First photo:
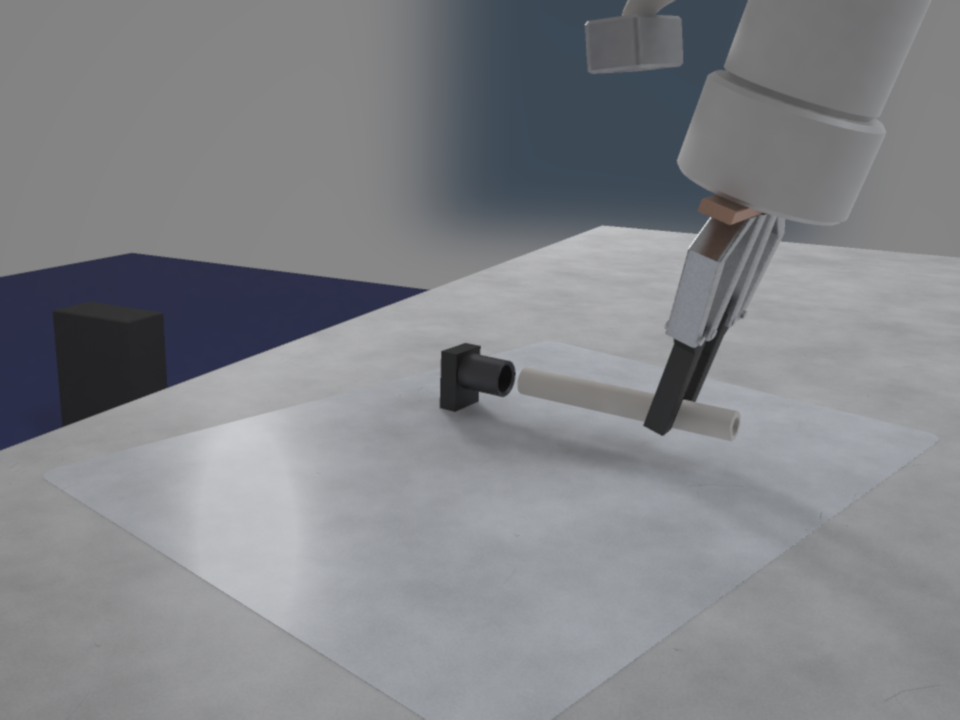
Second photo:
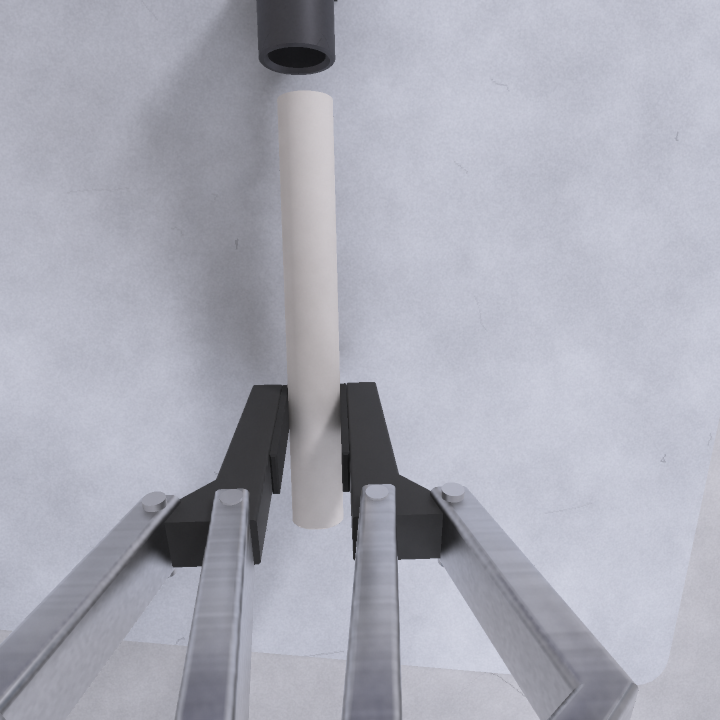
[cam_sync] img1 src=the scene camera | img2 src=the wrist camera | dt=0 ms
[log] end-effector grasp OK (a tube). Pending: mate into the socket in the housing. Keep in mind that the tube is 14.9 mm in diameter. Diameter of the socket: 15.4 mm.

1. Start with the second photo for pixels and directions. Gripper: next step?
Move the tube 2 mm left and 1 mm farther from the camera. Then slide it straight in.

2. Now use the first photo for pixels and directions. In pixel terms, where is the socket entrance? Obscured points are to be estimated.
(506, 379)

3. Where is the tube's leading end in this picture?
(524, 380)

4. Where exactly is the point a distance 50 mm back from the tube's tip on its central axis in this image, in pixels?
(607, 398)

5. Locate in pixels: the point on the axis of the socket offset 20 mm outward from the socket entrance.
(538, 386)

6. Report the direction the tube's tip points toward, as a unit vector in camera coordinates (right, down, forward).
[-0.84, -0.18, 0.52]

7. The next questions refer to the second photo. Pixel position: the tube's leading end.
(305, 100)

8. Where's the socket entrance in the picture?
(297, 61)

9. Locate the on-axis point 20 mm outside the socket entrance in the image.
(299, 138)

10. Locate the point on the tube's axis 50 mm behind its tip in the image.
(310, 287)

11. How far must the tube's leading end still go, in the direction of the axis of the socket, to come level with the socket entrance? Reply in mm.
10 mm

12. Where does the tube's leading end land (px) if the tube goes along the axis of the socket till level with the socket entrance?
(303, 60)

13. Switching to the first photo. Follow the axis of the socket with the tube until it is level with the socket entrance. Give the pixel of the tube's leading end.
(508, 377)
